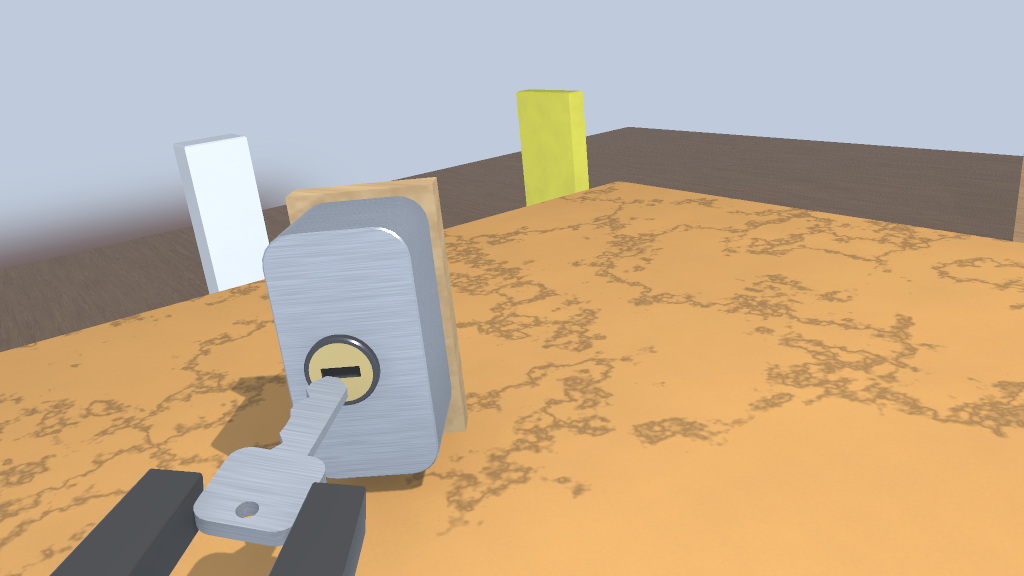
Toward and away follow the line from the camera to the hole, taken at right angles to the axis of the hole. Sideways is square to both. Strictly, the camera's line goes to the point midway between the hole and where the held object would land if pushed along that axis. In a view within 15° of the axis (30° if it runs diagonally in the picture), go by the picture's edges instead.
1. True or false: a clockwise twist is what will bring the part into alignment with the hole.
False
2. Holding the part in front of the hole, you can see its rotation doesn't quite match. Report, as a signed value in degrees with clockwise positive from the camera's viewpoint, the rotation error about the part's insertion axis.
+10 degrees
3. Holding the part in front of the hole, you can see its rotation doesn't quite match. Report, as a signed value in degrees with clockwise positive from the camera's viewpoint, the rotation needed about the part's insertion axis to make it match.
-10 degrees
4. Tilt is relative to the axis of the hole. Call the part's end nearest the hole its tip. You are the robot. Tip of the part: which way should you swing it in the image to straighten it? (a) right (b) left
b
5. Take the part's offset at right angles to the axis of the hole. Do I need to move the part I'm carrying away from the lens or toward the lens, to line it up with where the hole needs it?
I need to move it away from the lens.
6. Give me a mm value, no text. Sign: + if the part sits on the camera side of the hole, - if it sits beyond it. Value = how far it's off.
0.7
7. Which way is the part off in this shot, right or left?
It's off to the left.
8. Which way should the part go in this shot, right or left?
It should go right.
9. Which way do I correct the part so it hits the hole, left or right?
right
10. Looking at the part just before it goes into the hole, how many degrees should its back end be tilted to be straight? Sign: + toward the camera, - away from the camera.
+12°
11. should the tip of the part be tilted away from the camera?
yes
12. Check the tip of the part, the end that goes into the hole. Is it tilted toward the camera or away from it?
Toward the camera
